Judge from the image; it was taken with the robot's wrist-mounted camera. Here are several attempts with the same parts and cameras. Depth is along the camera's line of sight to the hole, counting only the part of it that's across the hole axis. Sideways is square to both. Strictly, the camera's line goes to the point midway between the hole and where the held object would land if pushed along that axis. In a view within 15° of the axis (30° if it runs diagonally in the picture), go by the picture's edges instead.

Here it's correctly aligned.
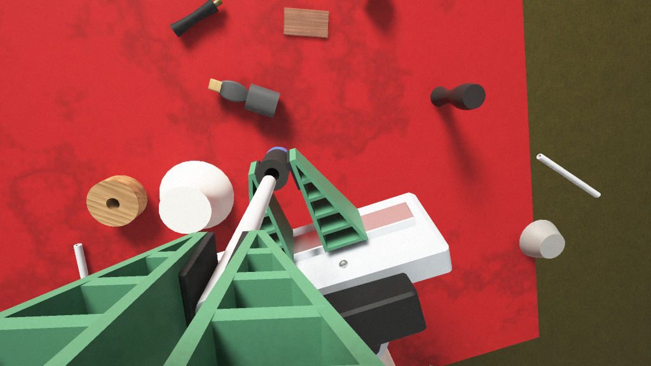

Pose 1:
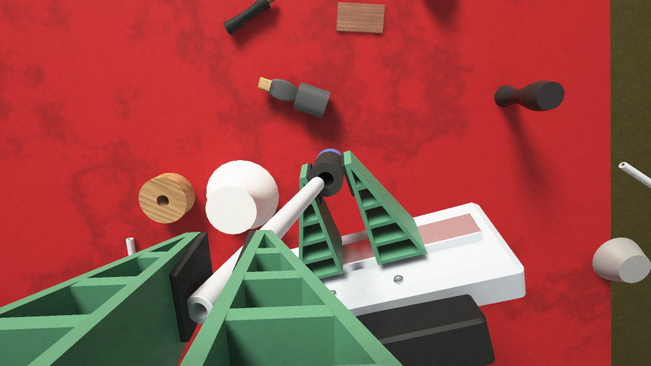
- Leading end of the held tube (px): (317, 183)
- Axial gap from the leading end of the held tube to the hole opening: 2 mm

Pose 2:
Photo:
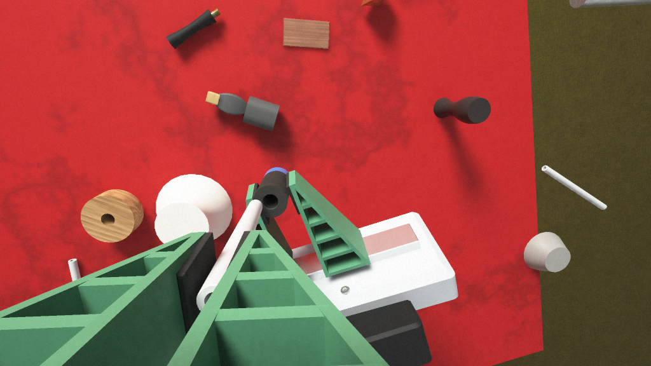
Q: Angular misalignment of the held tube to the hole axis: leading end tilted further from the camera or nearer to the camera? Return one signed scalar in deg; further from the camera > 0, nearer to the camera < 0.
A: 10
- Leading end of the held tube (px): (255, 206)
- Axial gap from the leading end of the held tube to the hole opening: 3 mm

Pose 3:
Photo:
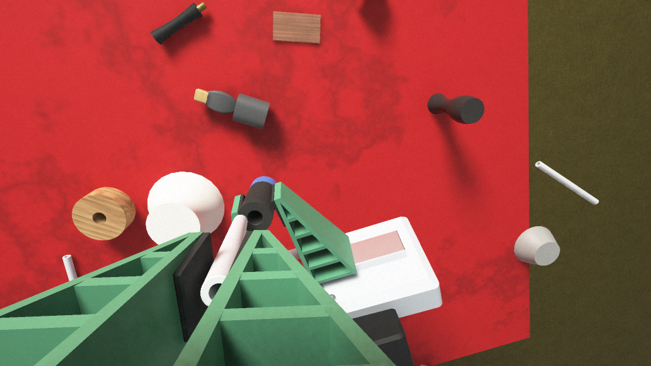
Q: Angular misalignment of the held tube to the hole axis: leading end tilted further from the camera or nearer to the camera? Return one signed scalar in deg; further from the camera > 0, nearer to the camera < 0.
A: 20
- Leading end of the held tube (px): (240, 221)
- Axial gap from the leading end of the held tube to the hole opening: 3 mm

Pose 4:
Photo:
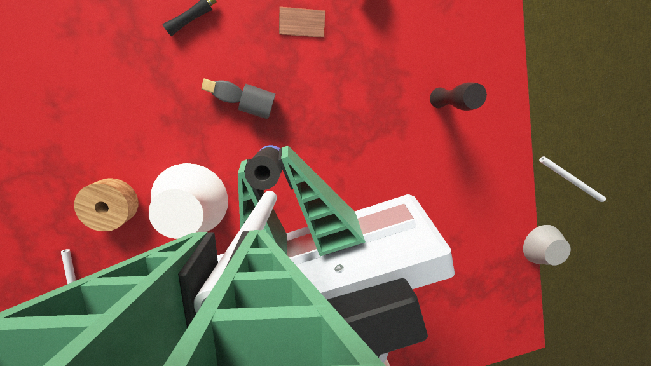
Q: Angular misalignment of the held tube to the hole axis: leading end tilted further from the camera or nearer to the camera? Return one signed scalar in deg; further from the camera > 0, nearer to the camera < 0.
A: 4
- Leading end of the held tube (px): (269, 197)
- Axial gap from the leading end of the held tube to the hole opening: 3 mm

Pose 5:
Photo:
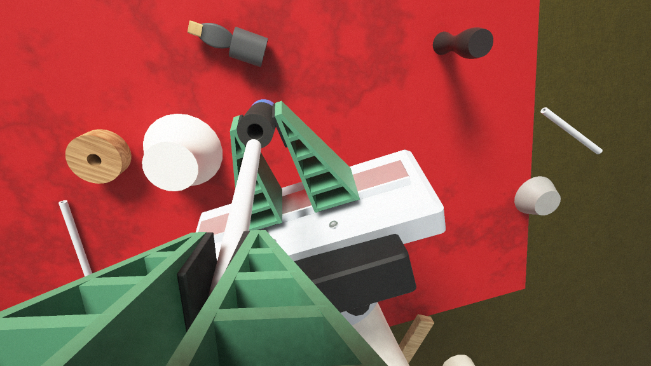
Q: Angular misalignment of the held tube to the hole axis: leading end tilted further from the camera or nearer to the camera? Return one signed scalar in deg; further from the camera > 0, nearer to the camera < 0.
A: -3
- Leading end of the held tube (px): (253, 146)
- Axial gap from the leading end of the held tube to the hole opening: 6 mm

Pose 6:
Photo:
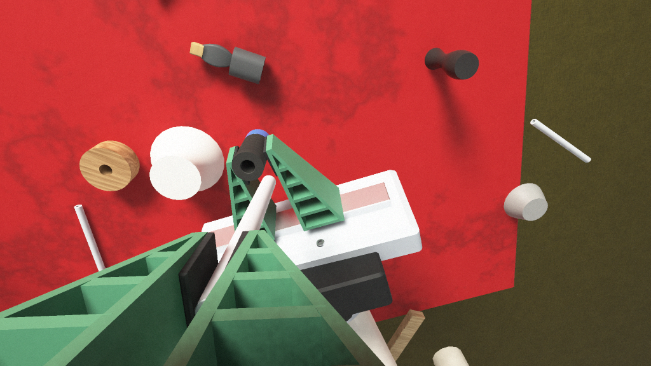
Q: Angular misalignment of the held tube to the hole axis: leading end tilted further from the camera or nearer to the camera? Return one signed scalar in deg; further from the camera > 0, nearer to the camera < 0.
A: 11
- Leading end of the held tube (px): (268, 182)
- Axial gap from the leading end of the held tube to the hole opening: 17 mm

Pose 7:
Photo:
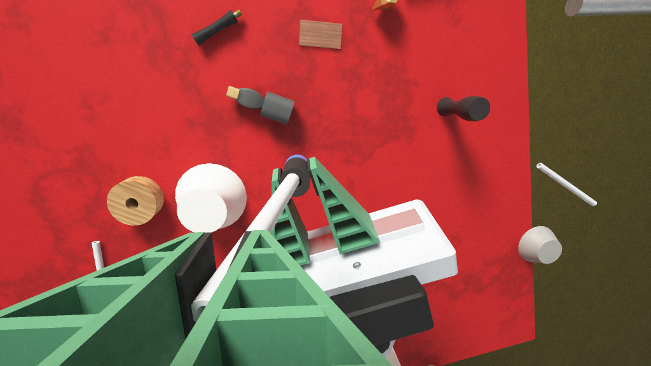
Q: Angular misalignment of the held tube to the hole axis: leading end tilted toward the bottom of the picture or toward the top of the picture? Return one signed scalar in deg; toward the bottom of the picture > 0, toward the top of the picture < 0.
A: -1
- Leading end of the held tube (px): (292, 180)
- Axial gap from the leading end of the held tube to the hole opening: 23 mm
